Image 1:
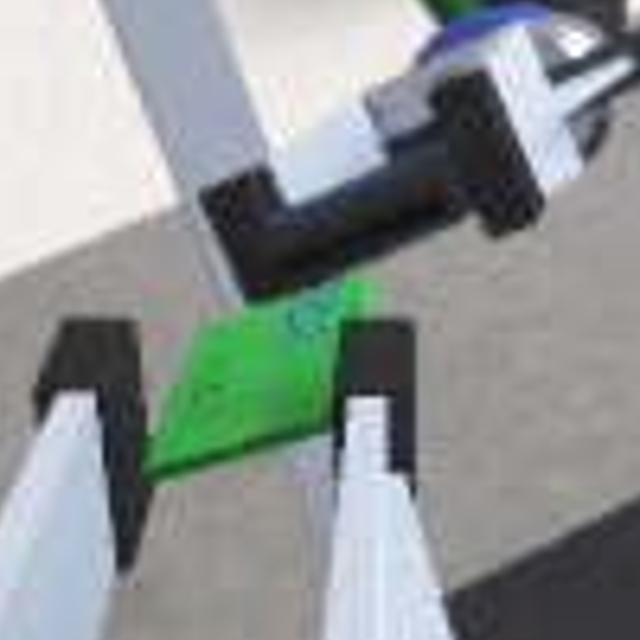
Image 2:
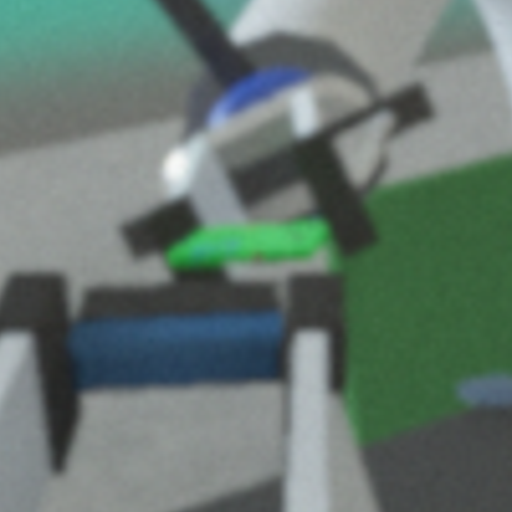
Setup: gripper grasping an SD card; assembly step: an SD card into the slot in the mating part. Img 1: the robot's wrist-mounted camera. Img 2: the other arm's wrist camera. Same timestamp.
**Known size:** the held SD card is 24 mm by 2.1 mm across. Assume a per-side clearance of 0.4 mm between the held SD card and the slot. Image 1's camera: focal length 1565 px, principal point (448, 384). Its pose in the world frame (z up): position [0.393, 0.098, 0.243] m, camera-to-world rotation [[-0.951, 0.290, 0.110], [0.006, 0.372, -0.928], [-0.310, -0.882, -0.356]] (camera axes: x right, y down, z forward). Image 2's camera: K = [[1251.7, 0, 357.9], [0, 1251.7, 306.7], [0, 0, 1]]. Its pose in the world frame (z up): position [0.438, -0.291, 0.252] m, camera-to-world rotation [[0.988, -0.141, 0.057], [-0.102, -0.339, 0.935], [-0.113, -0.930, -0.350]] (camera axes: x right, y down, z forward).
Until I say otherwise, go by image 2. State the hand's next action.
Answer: Swing the SD card's tail end 11 deg left and 9 deg toward the camera, pivoting on its leading end. Shift the SD card 9 mm left and 1 mm away from the camera. Then guide it straight in.

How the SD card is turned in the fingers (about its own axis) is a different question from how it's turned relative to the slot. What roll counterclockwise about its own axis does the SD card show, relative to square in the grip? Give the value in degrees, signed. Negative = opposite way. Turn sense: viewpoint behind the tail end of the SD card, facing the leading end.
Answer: 23

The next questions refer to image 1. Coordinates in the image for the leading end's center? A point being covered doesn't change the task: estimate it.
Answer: (287, 304)

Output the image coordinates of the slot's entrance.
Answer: (360, 238)

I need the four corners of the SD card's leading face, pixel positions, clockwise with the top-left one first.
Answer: (200, 324), (369, 269), (376, 283), (208, 337)

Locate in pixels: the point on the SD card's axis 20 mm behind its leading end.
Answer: (255, 392)

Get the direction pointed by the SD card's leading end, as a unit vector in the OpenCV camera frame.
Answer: [0.10, -0.55, 0.83]

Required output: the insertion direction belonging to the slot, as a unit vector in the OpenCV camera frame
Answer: [0.00, -0.35, 0.94]

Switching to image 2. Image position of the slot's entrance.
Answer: (183, 303)

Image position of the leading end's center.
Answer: (239, 257)

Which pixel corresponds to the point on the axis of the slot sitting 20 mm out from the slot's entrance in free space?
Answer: (186, 260)

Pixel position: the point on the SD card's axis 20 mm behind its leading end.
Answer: (258, 239)

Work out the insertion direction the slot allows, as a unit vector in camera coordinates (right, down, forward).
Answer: [0.10, 0.36, -0.93]

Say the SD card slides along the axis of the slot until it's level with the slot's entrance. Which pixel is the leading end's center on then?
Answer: (242, 298)

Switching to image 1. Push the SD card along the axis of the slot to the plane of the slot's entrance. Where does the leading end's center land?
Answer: (300, 261)

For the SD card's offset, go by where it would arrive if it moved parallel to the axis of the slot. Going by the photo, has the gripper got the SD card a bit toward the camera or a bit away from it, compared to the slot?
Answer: A bit away from the camera, 5 mm.

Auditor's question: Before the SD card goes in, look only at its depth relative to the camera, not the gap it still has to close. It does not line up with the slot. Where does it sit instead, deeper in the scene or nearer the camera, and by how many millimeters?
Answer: Deeper in the scene, 5 mm
